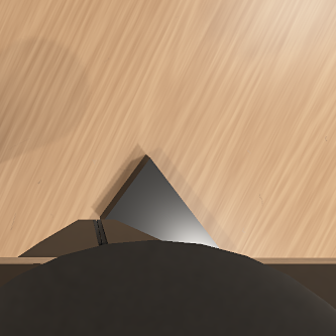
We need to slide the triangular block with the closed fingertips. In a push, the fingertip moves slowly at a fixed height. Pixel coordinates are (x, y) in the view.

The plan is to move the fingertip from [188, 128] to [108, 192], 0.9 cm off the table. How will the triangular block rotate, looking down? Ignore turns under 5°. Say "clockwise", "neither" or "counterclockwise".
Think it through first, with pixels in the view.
In the view, it goes mostly left.
The center of mass is at [160, 214].
The push's line passes above the center of mass.
Pushing left, above the center of mass, turns it counterclockwise.
Answer: counterclockwise
